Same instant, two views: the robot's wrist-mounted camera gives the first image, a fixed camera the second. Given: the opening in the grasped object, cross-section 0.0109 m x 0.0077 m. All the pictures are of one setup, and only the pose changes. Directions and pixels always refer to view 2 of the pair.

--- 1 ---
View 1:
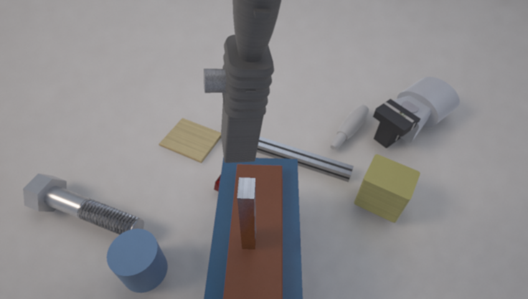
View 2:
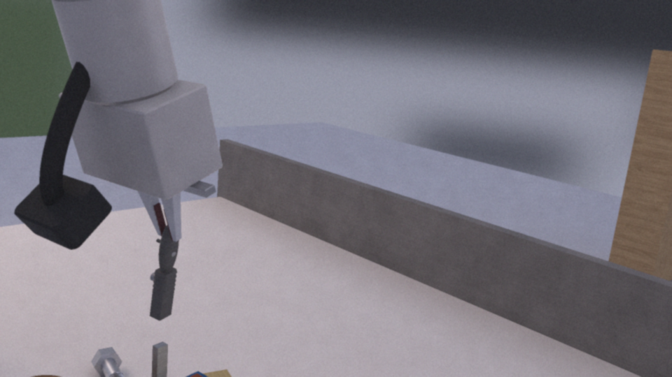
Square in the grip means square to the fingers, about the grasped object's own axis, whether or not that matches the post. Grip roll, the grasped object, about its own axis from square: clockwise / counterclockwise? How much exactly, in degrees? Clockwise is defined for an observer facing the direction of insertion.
Counterclockwise, 9°
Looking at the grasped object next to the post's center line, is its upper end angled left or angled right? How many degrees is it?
Right, 4°
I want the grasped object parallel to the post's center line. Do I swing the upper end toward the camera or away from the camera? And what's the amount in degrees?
Away, 6°
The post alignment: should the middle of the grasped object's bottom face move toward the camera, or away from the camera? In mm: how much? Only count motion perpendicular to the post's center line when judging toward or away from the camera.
Toward, 3 mm
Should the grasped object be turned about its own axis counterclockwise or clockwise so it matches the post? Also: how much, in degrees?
Clockwise, 11°
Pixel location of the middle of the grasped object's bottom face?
[160, 315]
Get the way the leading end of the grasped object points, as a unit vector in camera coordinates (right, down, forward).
[-0.19, 0.93, 0.31]
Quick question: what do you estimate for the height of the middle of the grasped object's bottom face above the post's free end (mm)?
25 mm

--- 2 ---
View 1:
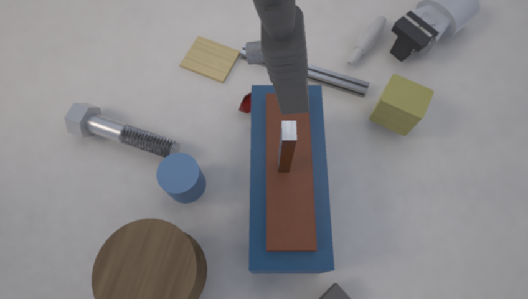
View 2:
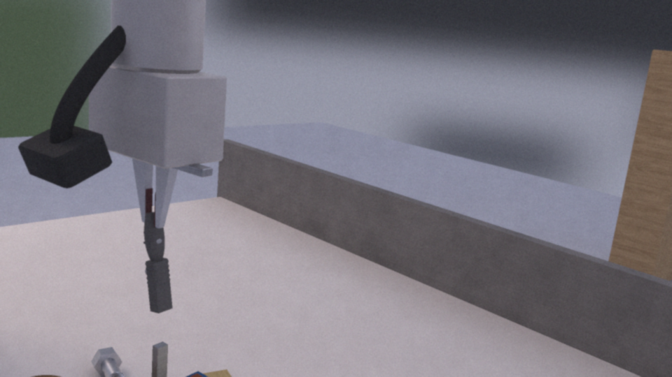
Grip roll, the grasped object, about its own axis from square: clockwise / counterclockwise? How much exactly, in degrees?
0°
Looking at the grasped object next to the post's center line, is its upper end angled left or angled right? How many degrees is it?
Left, 7°
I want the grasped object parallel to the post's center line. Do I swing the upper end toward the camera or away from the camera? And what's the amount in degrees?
Toward, 7°
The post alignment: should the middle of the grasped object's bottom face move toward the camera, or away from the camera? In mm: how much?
0 mm
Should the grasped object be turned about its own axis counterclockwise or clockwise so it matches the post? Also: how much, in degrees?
0°
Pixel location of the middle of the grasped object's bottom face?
[161, 309]
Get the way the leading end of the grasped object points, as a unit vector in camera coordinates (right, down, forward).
[0.05, 0.99, 0.15]
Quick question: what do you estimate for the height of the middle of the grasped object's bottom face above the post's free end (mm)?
31 mm
